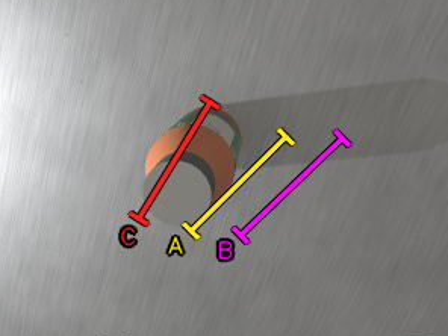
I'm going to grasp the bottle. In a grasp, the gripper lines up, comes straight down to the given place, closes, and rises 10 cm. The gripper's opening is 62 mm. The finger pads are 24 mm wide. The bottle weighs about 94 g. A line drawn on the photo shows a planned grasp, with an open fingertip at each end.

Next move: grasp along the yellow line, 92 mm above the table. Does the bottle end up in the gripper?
No.
